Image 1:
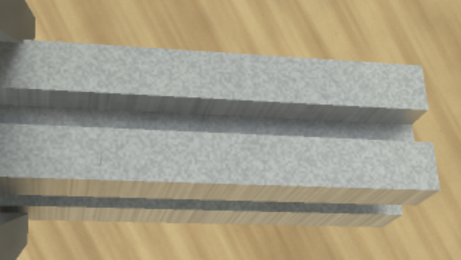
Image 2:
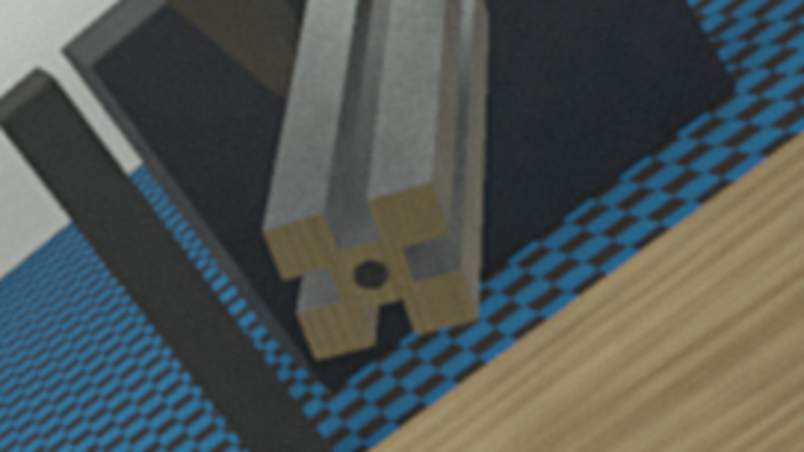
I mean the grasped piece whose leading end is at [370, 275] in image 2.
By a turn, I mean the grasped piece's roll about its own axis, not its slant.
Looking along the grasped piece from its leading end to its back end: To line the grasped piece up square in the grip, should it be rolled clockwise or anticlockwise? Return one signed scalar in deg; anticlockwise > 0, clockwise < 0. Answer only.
22

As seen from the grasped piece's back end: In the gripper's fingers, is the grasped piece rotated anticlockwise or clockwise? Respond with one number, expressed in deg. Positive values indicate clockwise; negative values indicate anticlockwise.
-22

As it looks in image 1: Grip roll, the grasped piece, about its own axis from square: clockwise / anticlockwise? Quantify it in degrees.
22° anticlockwise

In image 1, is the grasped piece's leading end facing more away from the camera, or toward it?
away
